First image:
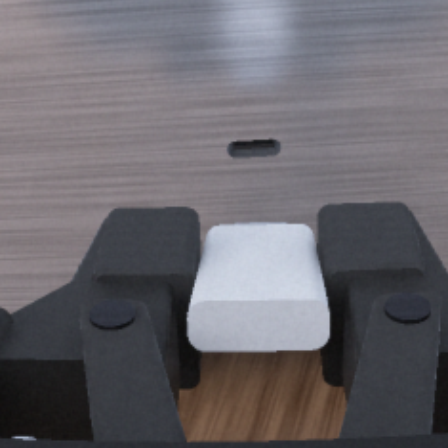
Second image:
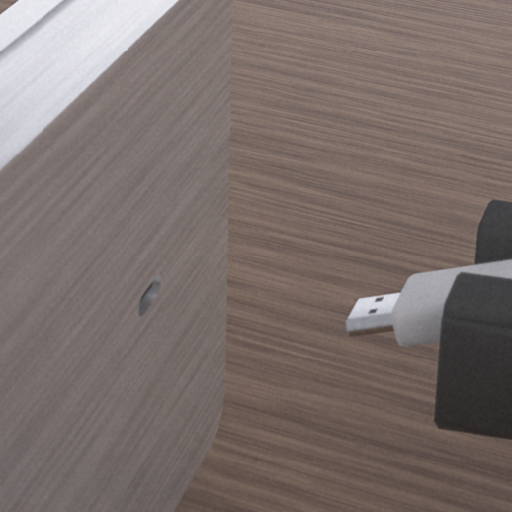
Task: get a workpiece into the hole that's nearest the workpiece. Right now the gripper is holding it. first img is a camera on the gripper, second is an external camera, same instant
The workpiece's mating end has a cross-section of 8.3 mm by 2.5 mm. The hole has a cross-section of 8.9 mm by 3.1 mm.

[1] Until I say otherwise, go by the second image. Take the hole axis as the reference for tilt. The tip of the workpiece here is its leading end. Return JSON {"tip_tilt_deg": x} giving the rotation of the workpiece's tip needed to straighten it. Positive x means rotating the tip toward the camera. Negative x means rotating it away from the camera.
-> {"tip_tilt_deg": 8}

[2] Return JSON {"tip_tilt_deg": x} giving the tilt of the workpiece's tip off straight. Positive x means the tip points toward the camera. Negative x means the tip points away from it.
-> {"tip_tilt_deg": -8}

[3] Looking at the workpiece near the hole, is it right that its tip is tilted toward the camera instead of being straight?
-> No

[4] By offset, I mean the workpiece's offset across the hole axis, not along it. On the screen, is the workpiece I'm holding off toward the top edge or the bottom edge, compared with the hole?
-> top

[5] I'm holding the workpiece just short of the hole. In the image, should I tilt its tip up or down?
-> Up
